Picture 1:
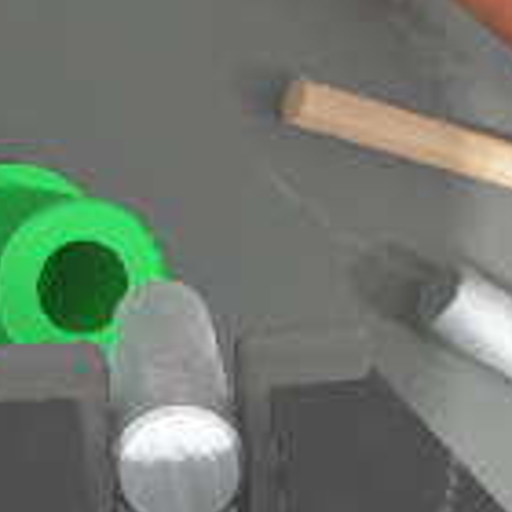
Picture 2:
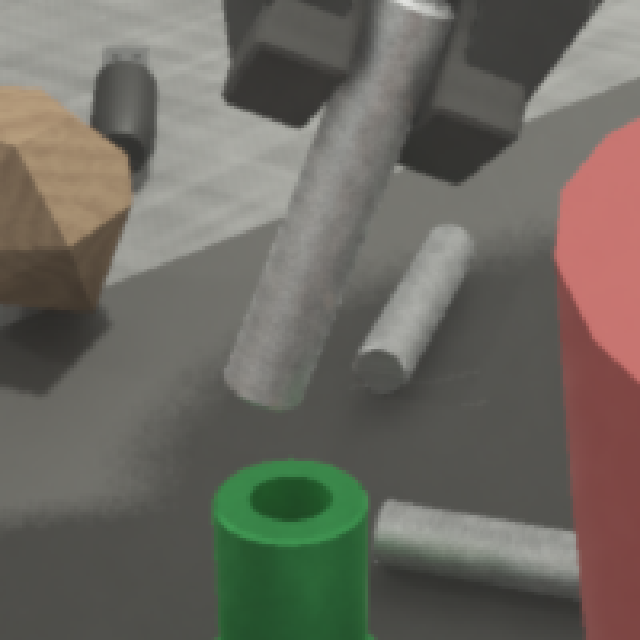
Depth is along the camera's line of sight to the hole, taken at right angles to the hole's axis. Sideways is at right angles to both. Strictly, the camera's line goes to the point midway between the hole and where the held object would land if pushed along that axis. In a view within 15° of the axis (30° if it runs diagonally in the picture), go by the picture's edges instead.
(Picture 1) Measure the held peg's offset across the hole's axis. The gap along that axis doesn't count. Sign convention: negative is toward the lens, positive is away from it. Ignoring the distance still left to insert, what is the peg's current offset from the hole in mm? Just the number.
3

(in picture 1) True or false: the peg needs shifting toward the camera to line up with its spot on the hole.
True

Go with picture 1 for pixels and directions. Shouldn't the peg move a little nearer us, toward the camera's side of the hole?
Yes

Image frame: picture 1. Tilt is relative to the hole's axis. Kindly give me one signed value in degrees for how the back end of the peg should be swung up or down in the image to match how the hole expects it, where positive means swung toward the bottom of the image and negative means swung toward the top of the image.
-11°

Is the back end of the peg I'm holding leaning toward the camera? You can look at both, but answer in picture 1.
Yes.

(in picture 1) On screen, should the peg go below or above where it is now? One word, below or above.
above

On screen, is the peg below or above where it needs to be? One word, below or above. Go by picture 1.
below
